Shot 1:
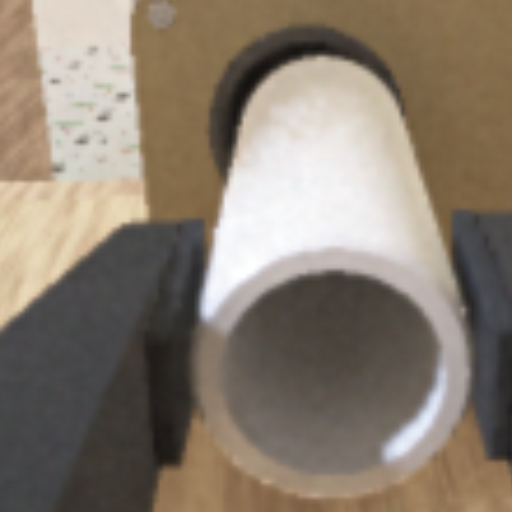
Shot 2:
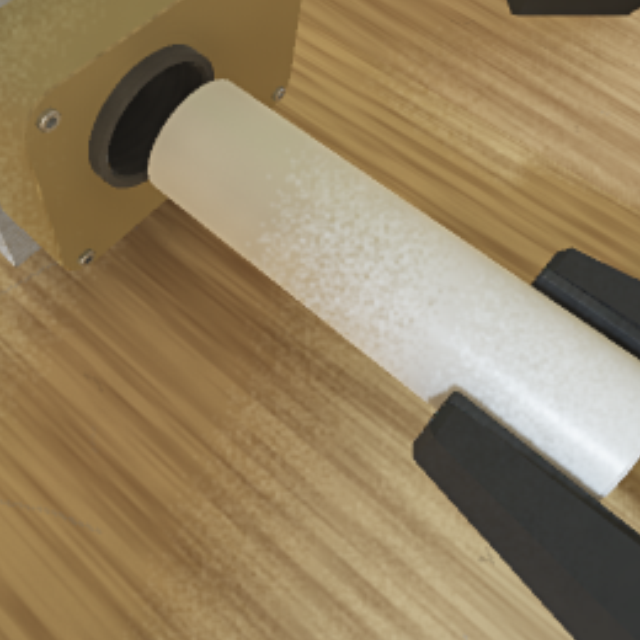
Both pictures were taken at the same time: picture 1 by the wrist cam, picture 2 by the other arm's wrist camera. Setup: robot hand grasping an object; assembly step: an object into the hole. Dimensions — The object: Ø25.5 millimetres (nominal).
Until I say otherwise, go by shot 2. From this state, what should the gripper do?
Move the object 2 mm toward the bottom of the picture and 1 mm nearer to the camera. Then guide it straight in.

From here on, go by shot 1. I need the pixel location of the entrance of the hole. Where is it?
[306, 130]

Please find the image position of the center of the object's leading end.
[321, 140]

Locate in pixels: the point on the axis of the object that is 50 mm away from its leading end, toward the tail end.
[326, 240]

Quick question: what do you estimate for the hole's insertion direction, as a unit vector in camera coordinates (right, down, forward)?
[0.02, -0.44, 0.90]

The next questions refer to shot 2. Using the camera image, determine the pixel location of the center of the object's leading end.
[194, 135]

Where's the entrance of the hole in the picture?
[160, 123]

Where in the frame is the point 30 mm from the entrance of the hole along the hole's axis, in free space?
[274, 210]

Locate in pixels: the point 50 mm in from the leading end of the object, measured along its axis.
[405, 291]

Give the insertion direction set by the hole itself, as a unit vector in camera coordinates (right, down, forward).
[-0.74, -0.56, 0.38]

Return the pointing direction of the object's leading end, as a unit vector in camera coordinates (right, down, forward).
[-0.74, -0.55, 0.38]

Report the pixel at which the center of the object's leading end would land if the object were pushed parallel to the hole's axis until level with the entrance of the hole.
[168, 116]

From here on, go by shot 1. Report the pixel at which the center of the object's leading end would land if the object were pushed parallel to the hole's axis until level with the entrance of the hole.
[321, 129]
